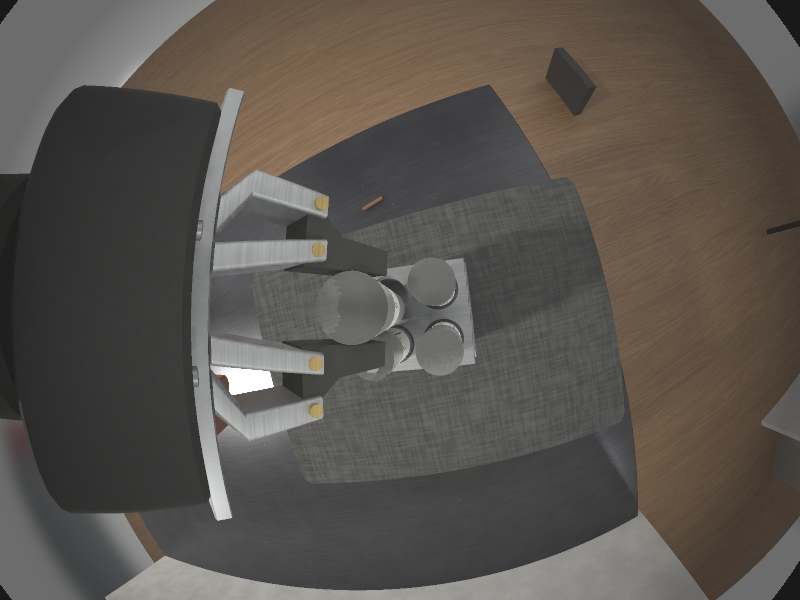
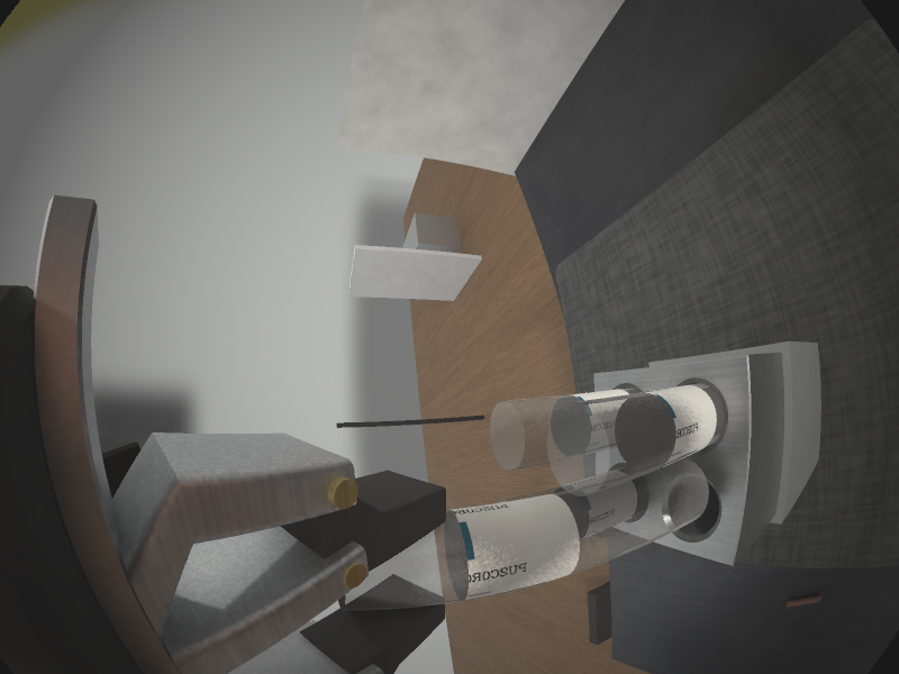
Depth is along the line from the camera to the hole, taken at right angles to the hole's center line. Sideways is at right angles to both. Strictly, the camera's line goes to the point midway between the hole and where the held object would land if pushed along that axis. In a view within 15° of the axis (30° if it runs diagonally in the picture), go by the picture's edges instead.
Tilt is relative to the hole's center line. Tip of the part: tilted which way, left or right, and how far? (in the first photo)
7° to the left
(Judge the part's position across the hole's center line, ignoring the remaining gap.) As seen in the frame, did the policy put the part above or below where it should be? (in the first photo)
Below
